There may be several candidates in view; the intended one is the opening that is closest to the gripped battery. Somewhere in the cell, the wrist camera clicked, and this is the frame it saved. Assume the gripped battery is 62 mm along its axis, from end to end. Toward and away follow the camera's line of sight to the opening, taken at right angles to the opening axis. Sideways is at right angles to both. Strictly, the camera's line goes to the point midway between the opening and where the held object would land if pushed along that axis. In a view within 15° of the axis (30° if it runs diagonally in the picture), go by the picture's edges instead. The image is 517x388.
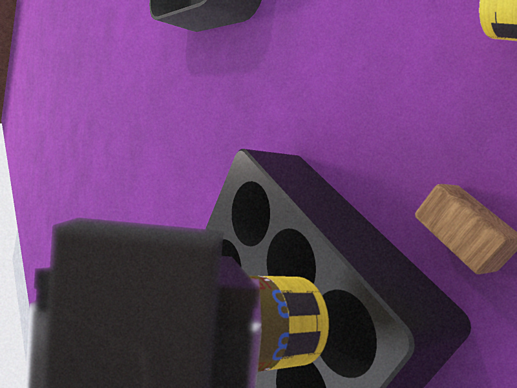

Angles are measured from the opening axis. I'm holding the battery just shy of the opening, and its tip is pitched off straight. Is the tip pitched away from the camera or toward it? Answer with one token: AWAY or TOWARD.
AWAY

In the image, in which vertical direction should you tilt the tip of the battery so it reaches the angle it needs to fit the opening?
Up

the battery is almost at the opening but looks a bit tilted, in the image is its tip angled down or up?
its tip is angled down.

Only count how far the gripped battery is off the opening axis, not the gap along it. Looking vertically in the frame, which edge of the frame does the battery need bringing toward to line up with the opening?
The bottom edge

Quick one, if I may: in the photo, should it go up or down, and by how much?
Down, 8.4 mm

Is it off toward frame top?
Yes
